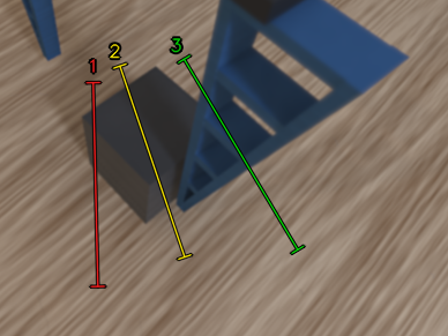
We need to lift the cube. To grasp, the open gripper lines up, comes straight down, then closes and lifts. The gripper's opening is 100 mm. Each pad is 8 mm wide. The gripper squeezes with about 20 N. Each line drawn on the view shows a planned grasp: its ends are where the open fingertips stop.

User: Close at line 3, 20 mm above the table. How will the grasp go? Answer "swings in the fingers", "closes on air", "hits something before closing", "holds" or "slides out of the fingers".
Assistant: closes on air
